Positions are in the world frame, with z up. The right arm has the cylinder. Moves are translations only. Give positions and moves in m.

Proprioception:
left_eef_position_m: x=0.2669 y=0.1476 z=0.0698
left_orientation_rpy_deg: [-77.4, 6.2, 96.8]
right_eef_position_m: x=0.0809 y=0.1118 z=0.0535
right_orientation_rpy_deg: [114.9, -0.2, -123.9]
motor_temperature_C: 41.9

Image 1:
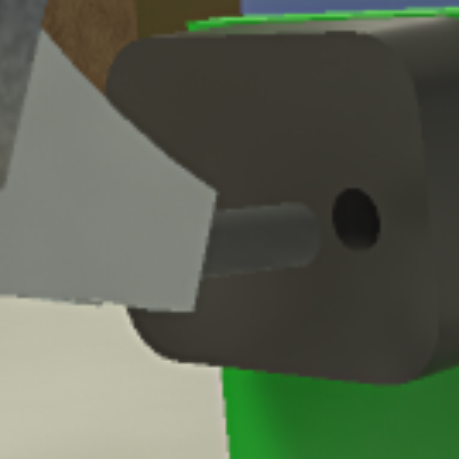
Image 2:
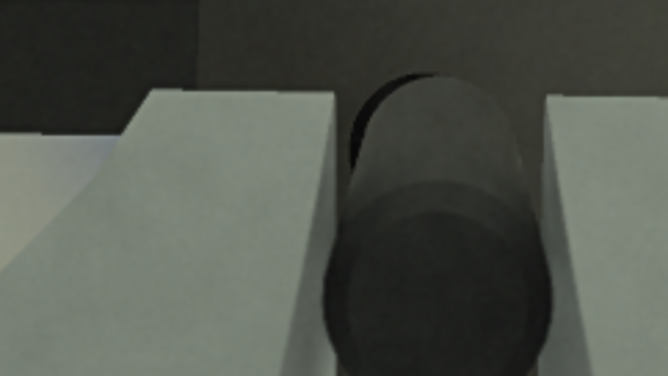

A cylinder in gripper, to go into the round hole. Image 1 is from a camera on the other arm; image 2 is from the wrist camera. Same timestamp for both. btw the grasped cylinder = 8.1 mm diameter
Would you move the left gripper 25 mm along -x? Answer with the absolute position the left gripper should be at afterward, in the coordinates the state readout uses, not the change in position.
x=0.2419 y=0.1476 z=0.0698
